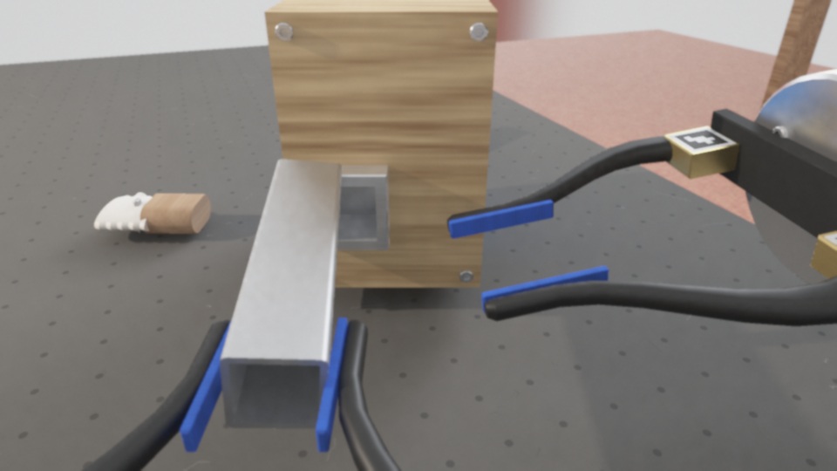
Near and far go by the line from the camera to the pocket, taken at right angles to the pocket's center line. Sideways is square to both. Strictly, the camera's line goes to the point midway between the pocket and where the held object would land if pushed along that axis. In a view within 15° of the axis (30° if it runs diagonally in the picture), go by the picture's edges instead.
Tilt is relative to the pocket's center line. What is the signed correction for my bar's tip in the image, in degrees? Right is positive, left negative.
6°
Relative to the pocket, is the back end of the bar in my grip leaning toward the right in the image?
Yes
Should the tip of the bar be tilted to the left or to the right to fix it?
The tip should be tilted to the right.
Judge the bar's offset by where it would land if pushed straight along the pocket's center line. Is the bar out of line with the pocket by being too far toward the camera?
Yes
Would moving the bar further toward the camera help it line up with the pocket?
No
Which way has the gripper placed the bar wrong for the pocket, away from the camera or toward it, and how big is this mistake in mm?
Toward the camera, 6.4 mm.
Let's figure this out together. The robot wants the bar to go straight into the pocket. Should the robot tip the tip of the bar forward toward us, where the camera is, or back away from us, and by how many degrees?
Back away from us, 2 degrees.
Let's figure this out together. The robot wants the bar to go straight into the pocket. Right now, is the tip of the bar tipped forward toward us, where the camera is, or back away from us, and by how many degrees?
Forward toward us, 2 degrees.
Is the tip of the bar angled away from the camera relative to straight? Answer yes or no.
no
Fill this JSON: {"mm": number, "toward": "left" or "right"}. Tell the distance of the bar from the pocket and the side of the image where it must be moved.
{"mm": 13.6, "toward": "right"}
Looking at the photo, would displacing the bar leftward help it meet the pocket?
No
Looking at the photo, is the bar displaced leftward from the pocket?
Yes
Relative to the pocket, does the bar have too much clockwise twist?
Yes.
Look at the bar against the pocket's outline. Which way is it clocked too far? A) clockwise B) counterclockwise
A
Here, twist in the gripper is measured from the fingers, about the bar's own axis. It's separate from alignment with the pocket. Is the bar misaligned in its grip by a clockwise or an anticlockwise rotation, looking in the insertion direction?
Clockwise
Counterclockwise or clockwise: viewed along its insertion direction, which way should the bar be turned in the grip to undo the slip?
It should be turned counterclockwise in the grip.
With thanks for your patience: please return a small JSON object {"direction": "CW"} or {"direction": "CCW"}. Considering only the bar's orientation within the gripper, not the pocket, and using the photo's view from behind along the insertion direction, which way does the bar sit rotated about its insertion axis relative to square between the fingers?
{"direction": "CW"}
